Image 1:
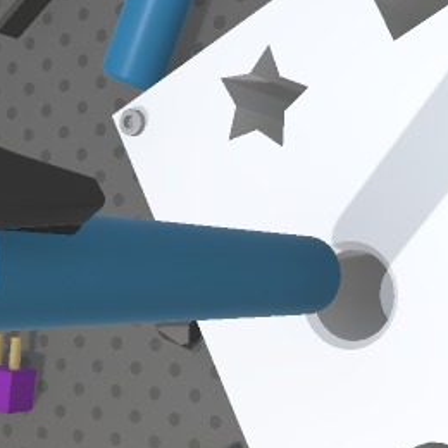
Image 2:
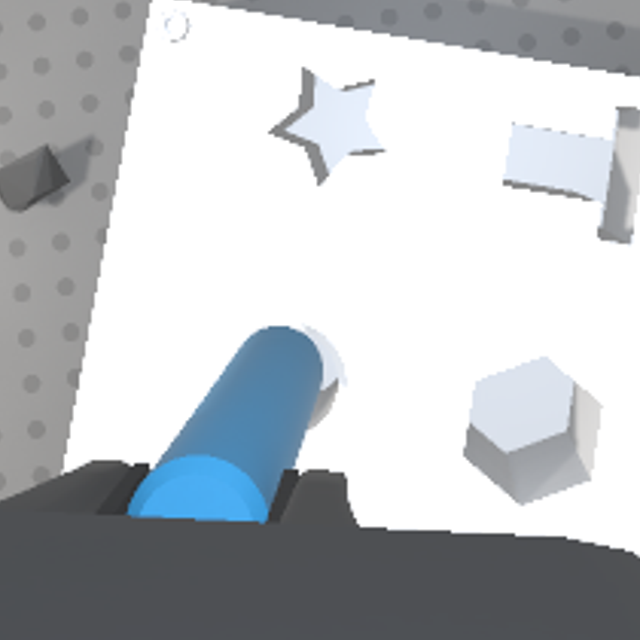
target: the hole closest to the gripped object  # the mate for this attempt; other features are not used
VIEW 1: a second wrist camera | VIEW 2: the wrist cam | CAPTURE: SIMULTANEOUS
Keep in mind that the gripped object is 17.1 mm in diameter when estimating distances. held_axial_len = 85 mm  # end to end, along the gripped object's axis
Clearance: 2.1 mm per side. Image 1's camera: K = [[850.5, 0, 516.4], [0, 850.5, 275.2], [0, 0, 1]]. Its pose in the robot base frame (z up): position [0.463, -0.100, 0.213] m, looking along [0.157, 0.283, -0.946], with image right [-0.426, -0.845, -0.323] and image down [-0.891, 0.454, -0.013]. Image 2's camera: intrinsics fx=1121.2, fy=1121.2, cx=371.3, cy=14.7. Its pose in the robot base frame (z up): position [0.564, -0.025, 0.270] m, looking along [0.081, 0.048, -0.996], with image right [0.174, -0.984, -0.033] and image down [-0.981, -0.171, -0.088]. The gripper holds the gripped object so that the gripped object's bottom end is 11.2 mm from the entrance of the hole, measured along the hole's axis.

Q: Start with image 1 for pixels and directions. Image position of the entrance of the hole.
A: x=348, y=295

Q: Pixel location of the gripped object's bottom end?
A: x=310, y=275

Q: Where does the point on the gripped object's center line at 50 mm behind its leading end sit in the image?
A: x=142, y=271

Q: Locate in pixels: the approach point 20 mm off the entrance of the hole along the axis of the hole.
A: x=300, y=296

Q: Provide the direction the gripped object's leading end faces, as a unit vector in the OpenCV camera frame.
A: [0.32, 0.01, 0.95]

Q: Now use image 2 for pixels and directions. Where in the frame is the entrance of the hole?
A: x=284, y=384

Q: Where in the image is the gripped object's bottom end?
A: x=279, y=369

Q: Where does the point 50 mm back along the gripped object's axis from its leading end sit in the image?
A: x=240, y=446

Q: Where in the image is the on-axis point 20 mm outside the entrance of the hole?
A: x=272, y=410

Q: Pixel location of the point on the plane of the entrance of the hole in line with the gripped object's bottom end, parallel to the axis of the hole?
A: x=285, y=356

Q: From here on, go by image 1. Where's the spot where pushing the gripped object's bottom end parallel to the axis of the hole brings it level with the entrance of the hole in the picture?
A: x=337, y=276

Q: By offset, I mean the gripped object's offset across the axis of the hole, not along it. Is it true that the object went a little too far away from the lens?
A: Yes

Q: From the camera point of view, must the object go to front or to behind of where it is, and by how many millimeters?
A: To front, 3 mm

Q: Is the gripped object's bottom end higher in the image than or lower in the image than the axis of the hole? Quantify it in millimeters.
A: Higher, 4 mm

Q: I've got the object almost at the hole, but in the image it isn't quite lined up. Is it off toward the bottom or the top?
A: top
